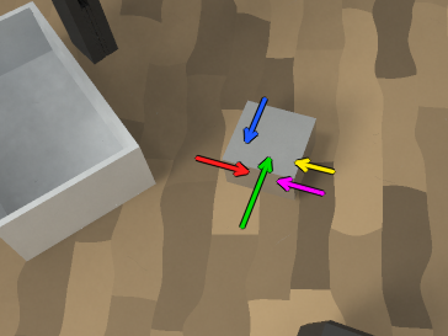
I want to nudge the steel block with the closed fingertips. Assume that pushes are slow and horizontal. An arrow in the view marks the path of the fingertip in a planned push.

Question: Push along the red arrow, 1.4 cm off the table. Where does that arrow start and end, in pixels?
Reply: From (197, 158) to (246, 171)

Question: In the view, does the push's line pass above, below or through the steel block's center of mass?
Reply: Below it

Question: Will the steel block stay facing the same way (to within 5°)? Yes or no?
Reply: No
